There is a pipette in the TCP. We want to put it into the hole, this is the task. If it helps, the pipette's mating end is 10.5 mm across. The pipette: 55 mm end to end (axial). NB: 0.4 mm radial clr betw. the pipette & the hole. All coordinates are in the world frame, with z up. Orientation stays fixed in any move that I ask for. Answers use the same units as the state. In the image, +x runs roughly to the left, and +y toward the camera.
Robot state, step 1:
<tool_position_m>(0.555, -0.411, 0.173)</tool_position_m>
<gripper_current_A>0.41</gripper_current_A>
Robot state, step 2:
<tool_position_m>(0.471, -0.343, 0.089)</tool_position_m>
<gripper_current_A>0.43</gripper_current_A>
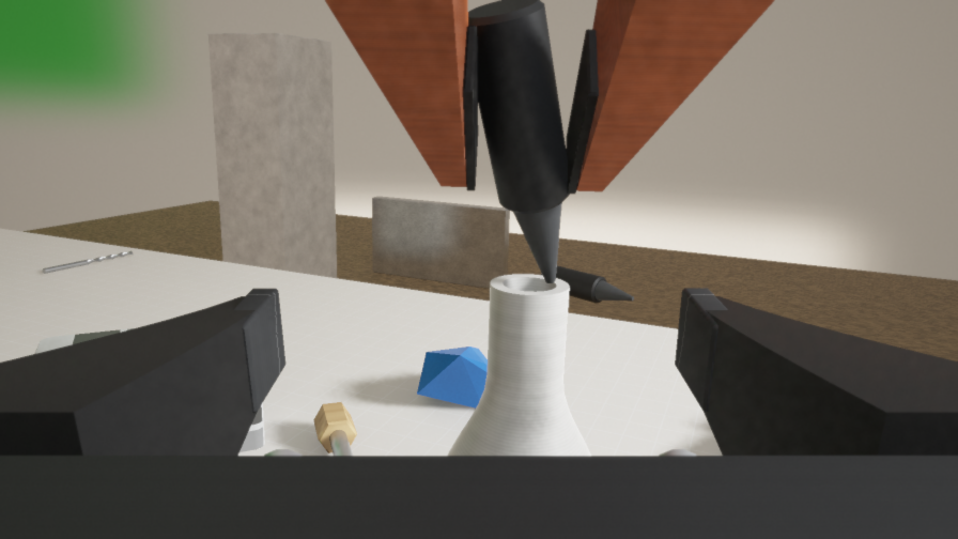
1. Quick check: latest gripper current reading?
0.43 A
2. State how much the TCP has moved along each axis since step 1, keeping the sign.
(-0.084, 0.068, -0.084)
